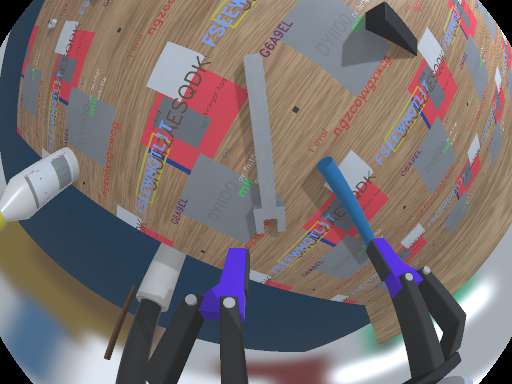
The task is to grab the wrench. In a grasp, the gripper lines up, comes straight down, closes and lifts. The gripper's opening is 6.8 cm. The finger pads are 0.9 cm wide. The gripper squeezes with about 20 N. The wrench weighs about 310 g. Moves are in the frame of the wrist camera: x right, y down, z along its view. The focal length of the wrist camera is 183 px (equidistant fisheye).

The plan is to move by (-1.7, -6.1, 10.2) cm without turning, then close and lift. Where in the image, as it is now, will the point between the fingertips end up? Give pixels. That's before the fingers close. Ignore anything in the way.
(269, 164)

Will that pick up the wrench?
Yes.
